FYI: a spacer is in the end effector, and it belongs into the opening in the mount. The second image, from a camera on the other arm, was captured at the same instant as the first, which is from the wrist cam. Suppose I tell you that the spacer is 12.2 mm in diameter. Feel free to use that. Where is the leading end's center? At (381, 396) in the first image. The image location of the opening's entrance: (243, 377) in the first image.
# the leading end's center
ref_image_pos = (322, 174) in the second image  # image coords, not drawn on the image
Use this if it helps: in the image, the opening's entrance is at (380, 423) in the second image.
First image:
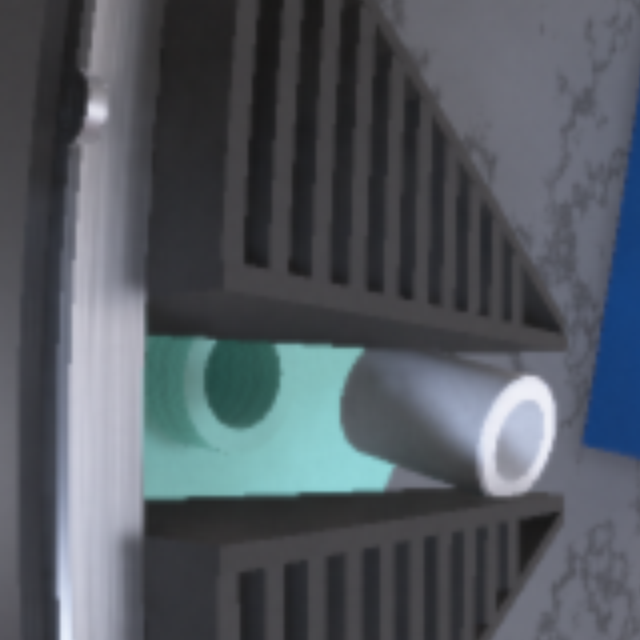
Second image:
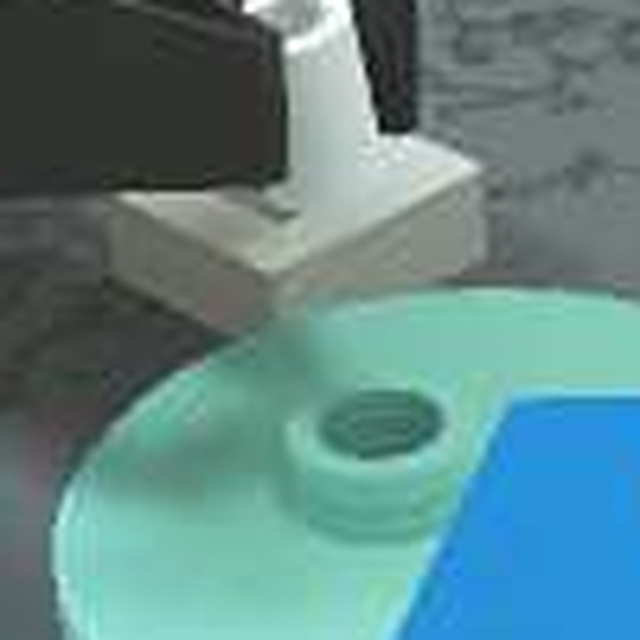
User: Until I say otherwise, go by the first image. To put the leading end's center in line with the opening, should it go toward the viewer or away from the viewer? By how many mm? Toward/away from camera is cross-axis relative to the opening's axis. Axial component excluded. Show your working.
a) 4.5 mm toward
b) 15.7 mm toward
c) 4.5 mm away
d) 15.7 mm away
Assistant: The first image: leading end at (381, 396), opening at (243, 377)
The second image: leading end at (322, 174), opening at (380, 423)
Let g be the gap along the axis, d the offset away from the first image's camera, and s the offset downward in the first image
s ≈ 0.2 mm
In the first image it looks 14.1 mm out along the axis: 0.68 g + 0.73 d = 14.1
In the second image it looks 23.6 mm out along the axis: 0.85 g - 0.42 d - 0.32 s = 23.6
Solving: g = 25.6 mm, d = -4.5 mm
So: c

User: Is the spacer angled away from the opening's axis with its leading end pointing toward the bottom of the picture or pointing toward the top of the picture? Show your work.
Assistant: Leading end at (381, 396)
10 mm back along its center line: (458, 421)
If it were straight, that would be at (460, 406)
The difference has a component of 14.3 px toward the bottom of the picture
At about 10.39 px/mm, that's 14.3 / 10.39 = 1.4 mm
Its back end leans asin(1.4 / 10) = 8° that way, so its leading end points toward the top of the picture
So: Up
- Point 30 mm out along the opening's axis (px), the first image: (441, 402)
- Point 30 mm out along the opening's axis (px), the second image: (350, 148)
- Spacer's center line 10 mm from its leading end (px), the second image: (300, 86)
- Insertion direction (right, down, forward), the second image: [0.12, 0.93, 0.36]
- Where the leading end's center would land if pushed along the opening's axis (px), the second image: (348, 407)
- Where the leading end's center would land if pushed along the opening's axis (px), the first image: (215, 375)

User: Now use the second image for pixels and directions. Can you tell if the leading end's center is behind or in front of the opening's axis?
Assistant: Behind

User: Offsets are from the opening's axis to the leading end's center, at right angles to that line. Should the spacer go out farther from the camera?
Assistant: No
